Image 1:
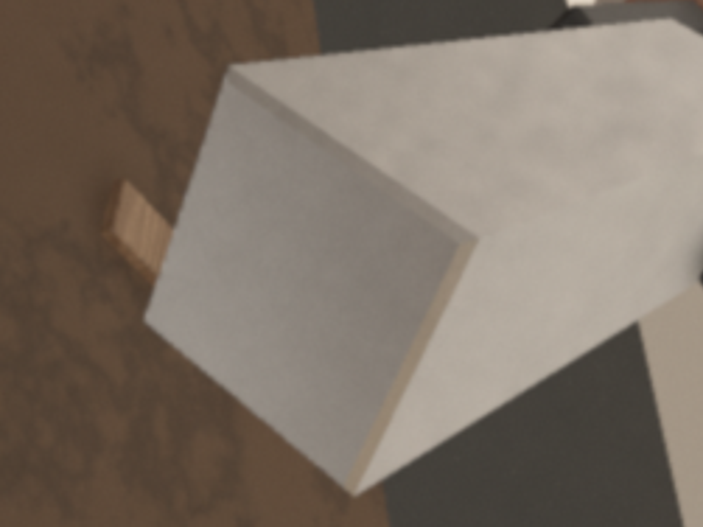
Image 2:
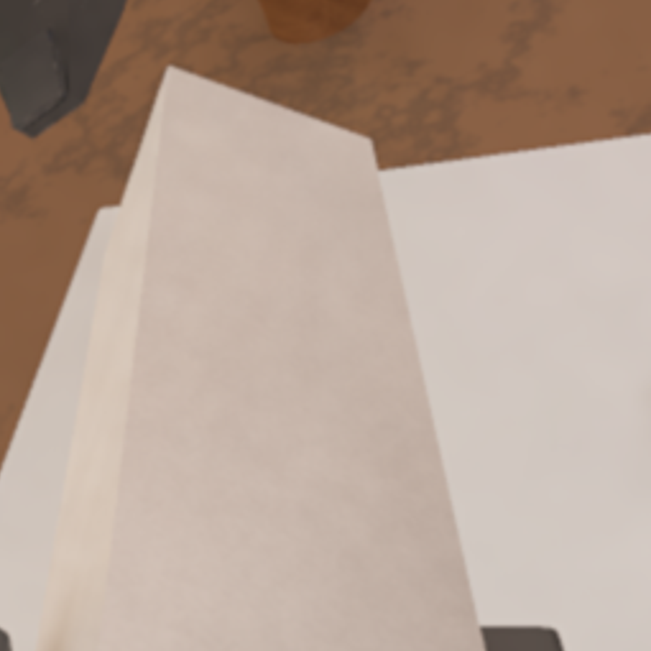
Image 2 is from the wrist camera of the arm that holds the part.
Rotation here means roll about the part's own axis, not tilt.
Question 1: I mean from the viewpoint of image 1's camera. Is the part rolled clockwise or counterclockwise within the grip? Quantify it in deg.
Counterclockwise, 19 degrees
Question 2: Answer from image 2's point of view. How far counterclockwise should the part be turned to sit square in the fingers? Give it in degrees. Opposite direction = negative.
19
